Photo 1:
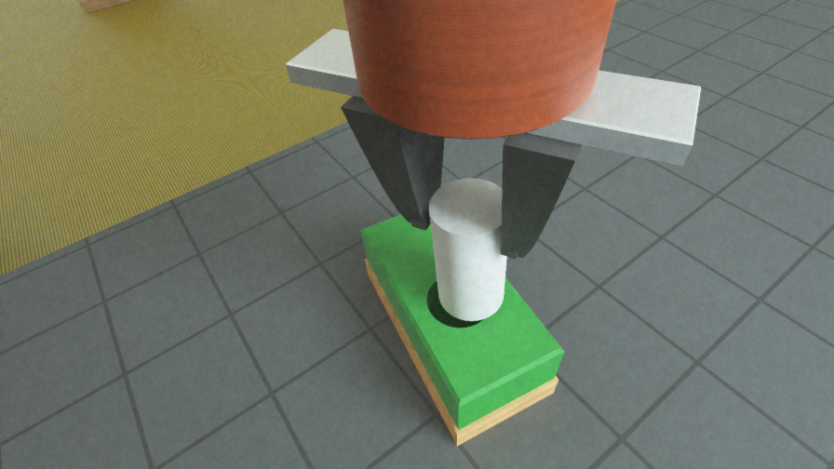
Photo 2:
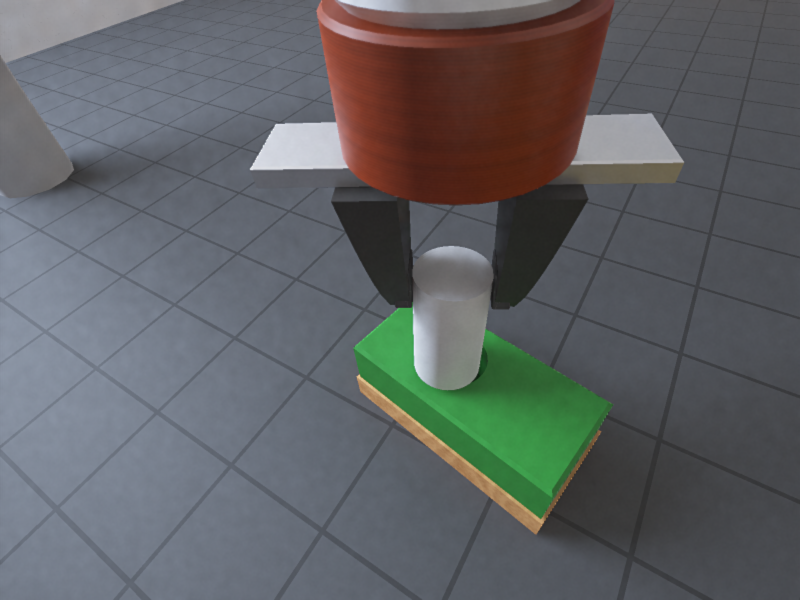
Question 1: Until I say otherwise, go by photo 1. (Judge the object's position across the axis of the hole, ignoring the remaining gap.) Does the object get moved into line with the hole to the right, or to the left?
left
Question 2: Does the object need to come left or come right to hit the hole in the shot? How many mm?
Left, 4.5 mm
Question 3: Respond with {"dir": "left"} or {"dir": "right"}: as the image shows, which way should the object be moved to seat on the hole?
{"dir": "left"}
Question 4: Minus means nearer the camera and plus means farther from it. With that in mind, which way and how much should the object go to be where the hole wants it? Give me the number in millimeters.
-2.2 mm
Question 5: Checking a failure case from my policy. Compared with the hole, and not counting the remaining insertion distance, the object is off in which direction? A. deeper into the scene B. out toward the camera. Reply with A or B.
A
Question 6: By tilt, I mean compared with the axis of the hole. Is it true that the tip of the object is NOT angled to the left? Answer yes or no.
yes
